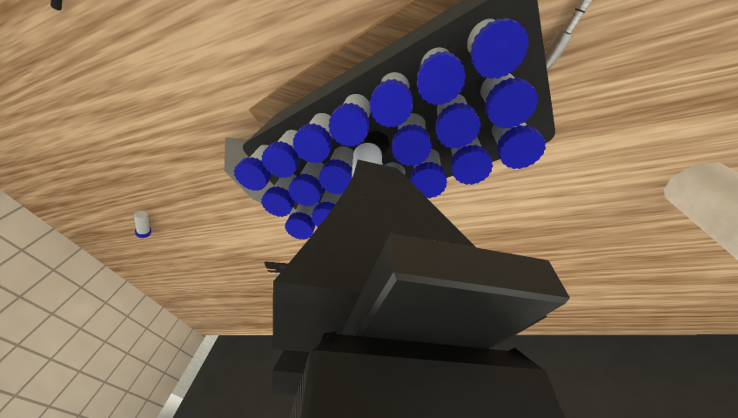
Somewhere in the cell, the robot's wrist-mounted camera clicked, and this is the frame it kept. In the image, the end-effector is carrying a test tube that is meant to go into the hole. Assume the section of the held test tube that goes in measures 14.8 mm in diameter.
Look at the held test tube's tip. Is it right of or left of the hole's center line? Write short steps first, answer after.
Tip at [367, 154], hole at [376, 143]
Gap along the axis ≈ 15.9 mm
Pushed straight in, it lands at [371, 140]
Its miss has a component of 5.3 px left
Scale that way ≈ 1.75 px/mm
Offset = 5.3 / 1.75 = 3.0 mm
Final answer: Left
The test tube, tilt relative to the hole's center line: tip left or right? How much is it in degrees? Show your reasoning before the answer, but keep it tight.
Tip at [367, 154]
10 mm back along its center line: [367, 165]
If it were straight, that would be at [364, 164]
The difference has a component of 2.9 px right
At about 2.01 px/mm, that's 2.9 / 2.01 = 1.4 mm
Its tail end leans asin(1.4 / 10) = 8° that way, so its tip points left
Final answer: Left, 8°
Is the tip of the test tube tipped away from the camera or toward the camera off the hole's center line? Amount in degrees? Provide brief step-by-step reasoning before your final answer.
If it were straight, the test tube would be seen about 30° from end-on
It's seen about 33° from end-on
Its tail end leans 33 - 30 = 3° away from the camera, so its tip points toward the camera
Final answer: Toward, 3°
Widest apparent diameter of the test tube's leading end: 25 px
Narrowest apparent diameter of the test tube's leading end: 22 px
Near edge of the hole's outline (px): [379, 131]
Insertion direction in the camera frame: [0.13, -0.64, 0.76]
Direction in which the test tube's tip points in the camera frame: [0.00, -0.70, 0.71]
